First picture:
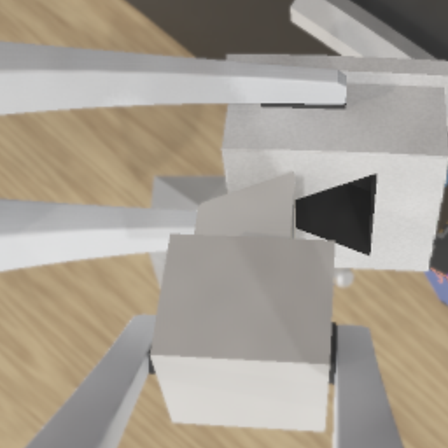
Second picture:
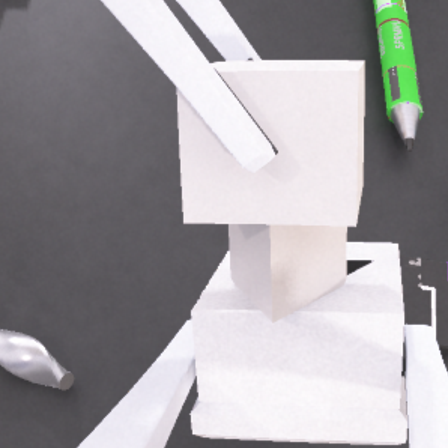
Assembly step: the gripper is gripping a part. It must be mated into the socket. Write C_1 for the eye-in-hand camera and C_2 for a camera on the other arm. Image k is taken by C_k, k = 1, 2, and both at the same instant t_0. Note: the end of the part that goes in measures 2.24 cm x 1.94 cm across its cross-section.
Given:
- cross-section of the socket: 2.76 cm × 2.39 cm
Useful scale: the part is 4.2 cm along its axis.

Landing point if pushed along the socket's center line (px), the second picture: [283, 297]
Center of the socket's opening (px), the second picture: [307, 271]
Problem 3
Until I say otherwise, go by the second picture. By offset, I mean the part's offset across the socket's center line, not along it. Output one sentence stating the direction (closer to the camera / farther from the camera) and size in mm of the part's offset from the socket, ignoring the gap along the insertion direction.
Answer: The part is 13.7 mm closer to the camera.
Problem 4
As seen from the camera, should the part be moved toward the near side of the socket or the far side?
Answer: far
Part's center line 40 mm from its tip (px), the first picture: [244, 386]
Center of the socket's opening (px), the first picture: [334, 215]
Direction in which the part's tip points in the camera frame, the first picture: [0.07, -0.88, 0.47]
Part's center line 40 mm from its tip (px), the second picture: [279, 76]
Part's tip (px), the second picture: [283, 296]
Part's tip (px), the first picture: [263, 204]
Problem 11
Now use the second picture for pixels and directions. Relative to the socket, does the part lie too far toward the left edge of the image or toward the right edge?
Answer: It lies too far toward the left edge.
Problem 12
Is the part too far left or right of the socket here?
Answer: left
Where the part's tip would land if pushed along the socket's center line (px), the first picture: [263, 204]
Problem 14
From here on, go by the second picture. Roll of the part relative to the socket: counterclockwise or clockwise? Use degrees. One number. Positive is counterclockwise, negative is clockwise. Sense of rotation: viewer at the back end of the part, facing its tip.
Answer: -1
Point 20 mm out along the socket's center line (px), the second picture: [306, 174]
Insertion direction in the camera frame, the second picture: [0.00, 0.90, 0.43]
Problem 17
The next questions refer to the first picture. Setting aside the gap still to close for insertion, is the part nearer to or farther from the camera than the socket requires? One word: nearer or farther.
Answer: nearer
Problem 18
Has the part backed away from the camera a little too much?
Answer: No
